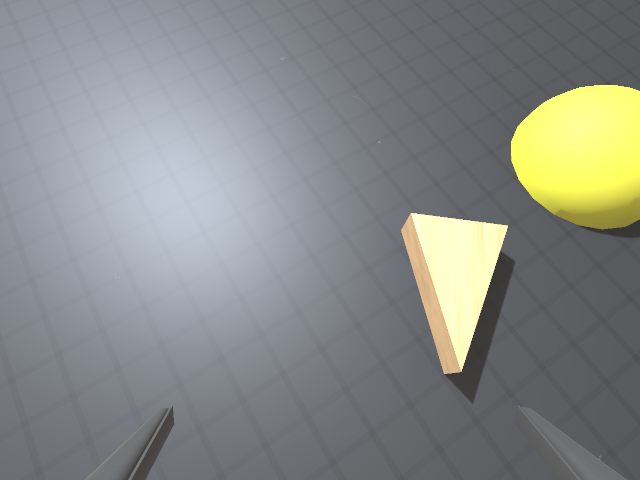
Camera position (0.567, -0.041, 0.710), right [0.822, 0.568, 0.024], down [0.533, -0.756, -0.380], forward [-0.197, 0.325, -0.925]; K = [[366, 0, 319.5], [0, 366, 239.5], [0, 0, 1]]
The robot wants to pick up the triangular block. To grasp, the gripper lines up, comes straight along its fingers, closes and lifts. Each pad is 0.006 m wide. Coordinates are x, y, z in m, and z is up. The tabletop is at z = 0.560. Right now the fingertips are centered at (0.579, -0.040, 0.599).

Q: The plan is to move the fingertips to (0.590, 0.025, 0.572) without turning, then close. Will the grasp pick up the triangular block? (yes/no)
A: yes
